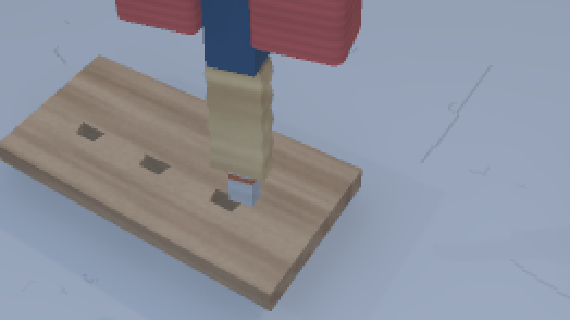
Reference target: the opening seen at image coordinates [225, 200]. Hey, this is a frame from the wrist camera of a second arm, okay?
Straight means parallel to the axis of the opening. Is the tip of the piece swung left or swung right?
It's swung left.

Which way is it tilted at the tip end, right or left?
left

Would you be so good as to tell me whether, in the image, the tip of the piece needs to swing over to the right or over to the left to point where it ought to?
It needs to swing 2° over to the right.

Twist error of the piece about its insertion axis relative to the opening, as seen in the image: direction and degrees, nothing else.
counterclockwise 12°

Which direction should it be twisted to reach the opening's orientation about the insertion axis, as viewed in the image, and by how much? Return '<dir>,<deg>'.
clockwise,12

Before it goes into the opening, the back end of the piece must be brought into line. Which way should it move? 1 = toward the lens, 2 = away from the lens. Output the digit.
1

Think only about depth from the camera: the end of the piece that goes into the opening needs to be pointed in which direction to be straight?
Away from the camera

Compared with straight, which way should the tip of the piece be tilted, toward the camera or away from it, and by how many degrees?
Away from the camera, 5°

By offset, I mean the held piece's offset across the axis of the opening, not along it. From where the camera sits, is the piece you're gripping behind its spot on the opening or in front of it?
In front

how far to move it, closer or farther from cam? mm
farther, 6.0 mm

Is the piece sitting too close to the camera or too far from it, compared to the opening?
Too close

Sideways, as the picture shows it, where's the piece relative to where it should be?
Too far right
